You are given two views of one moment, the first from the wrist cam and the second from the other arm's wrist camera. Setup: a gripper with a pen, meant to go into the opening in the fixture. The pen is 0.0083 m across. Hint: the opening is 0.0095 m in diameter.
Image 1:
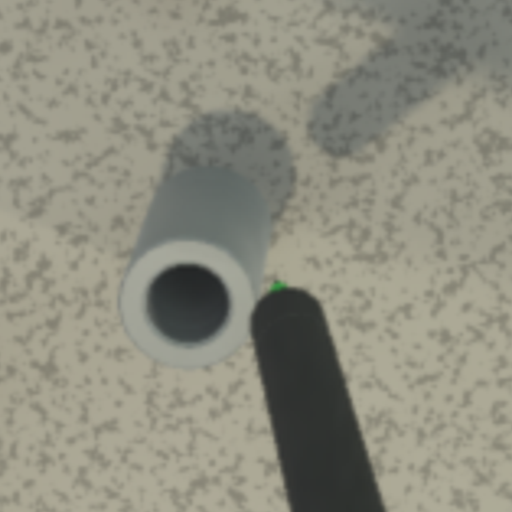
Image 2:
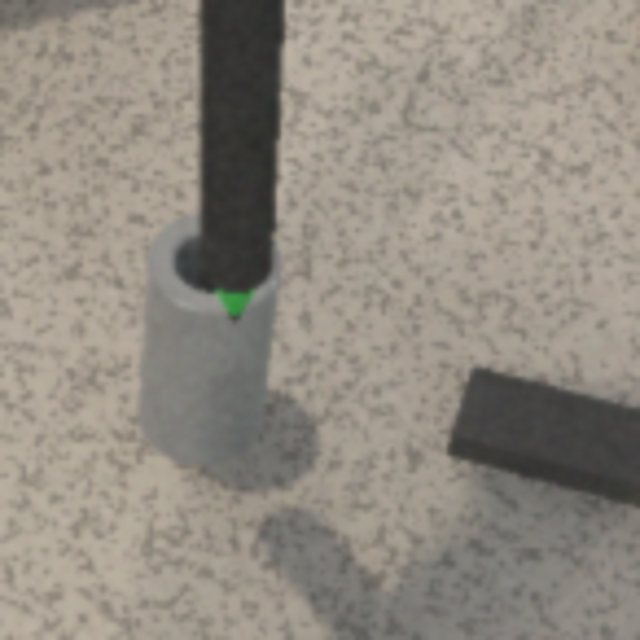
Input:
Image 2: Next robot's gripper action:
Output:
Tilt the pen's tail end 2° right and 8° to the far side, pivoting on its leading end. Shift the pen 3 mm left and 10 mm to the far side. Then guide it straight in.
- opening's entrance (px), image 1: [187, 304]
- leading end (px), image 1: [277, 283]
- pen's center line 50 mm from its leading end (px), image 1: [327, 472]
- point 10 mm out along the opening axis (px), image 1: [179, 334]
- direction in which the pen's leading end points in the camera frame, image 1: [-0.14, -0.28, 0.95]
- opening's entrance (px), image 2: [214, 259]
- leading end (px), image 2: [234, 319]
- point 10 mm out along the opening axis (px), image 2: [220, 204]
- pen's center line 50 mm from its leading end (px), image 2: [241, 62]
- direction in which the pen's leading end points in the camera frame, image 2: [0.11, 0.44, 0.89]
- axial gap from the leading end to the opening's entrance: 2 mm
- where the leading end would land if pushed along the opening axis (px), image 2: [233, 330]
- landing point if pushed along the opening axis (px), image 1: [278, 277]
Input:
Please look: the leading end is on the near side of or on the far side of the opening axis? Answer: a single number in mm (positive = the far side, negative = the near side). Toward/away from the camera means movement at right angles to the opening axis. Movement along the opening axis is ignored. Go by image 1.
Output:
-5
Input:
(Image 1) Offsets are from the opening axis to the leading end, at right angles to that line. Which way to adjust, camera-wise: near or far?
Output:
Far.
